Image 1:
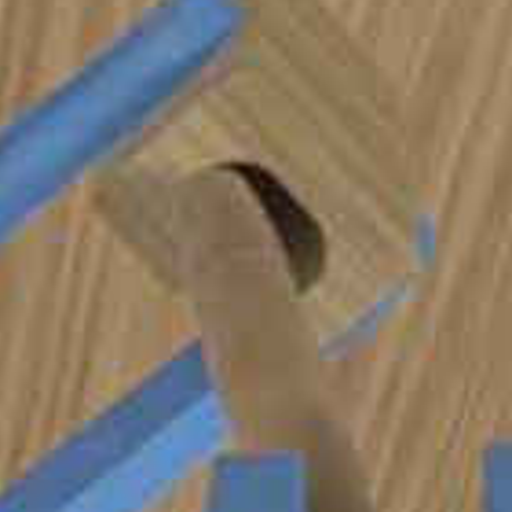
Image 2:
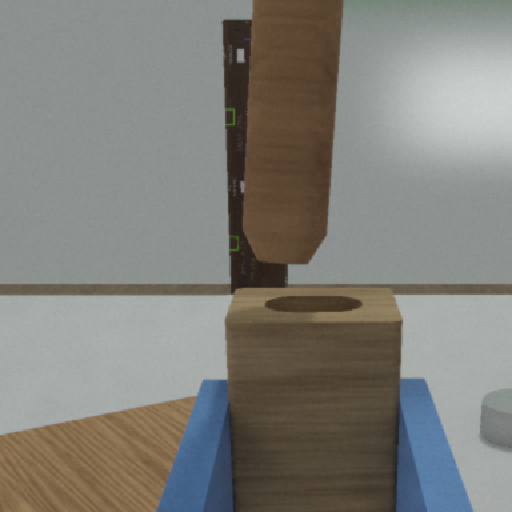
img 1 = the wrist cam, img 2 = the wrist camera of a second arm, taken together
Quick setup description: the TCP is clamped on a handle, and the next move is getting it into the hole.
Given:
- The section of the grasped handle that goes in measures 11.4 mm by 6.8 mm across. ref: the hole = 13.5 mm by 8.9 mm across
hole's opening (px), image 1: x=257, y=232
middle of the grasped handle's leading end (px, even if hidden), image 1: x=221, y=218
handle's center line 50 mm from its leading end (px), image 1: x=301, y=463
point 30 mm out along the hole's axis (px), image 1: x=247, y=367
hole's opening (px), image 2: x=313, y=303
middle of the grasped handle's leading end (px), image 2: x=282, y=262
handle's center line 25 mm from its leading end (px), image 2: x=294, y=63
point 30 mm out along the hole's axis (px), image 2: x=312, y=68
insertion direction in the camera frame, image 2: [0.00, 0.93, 0.36]
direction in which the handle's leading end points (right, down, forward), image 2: [-0.07, 0.97, 0.25]
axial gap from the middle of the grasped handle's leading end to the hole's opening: 5.8 mm
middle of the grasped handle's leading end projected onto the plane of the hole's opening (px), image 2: x=283, y=303
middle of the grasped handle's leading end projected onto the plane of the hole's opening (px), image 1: x=224, y=196
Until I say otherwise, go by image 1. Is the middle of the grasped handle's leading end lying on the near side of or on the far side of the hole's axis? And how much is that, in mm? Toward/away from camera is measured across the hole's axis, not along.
near side, 2.8 mm
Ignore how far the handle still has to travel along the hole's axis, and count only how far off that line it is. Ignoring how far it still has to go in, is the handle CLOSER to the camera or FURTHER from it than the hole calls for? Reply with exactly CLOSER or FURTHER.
CLOSER
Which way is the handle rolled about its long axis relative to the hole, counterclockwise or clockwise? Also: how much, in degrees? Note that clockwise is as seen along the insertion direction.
clockwise, 12.3°
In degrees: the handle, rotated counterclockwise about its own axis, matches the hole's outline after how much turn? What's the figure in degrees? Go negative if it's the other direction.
12.3
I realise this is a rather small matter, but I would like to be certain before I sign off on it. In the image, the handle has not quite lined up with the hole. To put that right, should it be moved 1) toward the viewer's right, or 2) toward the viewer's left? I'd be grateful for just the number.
1
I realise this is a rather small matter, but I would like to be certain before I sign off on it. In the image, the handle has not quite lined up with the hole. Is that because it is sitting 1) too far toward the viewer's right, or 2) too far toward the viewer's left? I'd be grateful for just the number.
2
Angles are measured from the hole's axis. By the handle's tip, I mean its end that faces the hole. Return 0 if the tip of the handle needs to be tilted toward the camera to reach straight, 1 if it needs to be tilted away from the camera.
0
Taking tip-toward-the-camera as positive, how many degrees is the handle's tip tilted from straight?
-1.9 degrees
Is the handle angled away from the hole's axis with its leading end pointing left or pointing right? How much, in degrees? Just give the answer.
left, 7.6°
